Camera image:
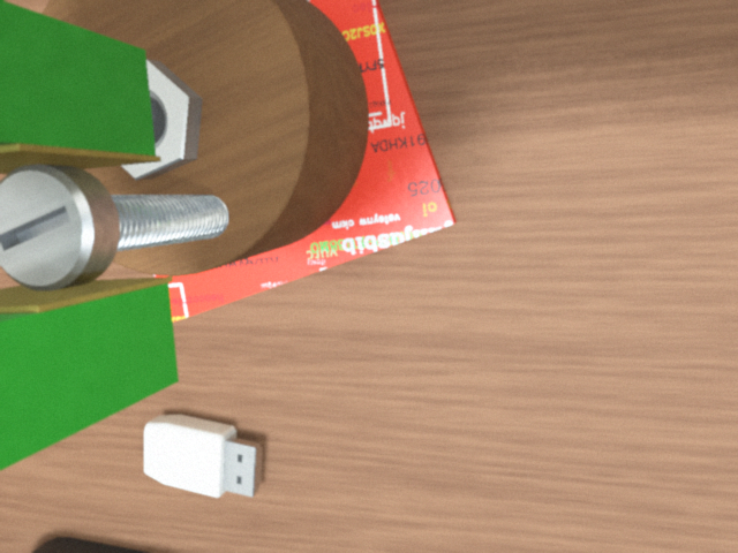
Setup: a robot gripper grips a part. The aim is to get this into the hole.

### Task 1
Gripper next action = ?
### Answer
Tilt the part's tail end 3° toward the bottom of the picture and 2° away from the viewer, pivoting on its leading end. Move the part 17.7 mm toward the top of the picture and 15.0 mm away from the viewer. Then push it straight in.
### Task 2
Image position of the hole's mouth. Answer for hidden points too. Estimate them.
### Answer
(139, 120)
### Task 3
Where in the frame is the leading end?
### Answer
(210, 216)
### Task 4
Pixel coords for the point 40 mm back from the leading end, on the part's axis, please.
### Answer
(49, 227)
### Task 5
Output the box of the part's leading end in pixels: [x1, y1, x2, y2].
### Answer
[190, 195, 229, 238]
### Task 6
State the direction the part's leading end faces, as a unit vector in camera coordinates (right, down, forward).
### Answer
[0.27, -0.12, 0.96]
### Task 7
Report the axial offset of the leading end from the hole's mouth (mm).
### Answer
3.0 mm
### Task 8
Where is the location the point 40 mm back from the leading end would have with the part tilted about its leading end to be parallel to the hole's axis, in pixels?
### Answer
(41, 245)
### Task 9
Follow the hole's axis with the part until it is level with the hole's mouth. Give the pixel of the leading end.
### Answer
(218, 215)
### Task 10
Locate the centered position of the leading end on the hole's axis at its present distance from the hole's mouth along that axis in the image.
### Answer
(129, 119)
